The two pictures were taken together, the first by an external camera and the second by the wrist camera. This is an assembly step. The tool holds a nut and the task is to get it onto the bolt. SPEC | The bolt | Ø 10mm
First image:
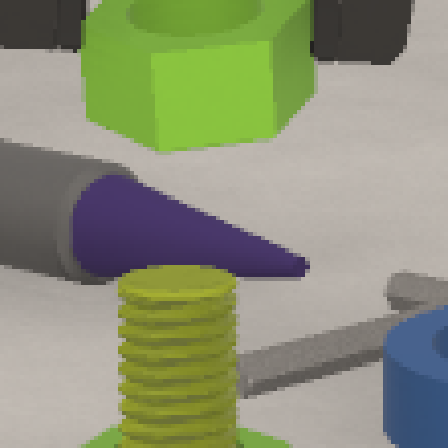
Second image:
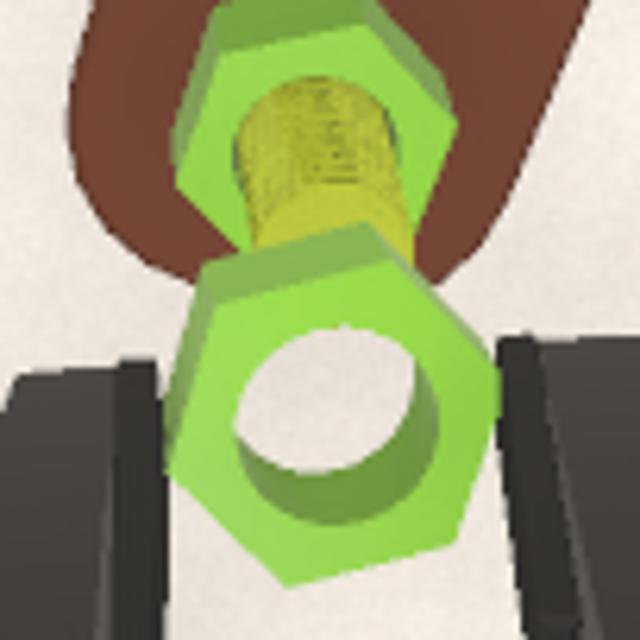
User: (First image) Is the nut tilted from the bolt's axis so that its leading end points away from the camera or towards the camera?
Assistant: Away
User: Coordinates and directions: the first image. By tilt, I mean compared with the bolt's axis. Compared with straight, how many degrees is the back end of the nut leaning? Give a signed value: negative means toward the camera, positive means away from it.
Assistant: -11.7°
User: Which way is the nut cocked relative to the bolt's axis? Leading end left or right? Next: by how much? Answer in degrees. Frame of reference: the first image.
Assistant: 3.5° right
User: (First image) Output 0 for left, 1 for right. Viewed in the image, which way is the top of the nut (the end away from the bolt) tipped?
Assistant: 0
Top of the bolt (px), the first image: x=177, y=278
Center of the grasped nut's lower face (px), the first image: x=202, y=108
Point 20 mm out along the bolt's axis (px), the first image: x=175, y=34
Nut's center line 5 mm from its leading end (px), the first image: x=198, y=51
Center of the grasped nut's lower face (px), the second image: x=317, y=379
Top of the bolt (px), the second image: x=334, y=258
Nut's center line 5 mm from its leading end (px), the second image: x=329, y=407
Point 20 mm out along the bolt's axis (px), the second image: x=365, y=430
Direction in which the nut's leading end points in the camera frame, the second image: [-0.12, -0.38, 0.92]
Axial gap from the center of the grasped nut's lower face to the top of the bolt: 14 mm
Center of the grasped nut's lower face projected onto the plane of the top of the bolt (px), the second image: x=299, y=263
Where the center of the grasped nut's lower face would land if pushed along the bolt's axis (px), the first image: x=203, y=277
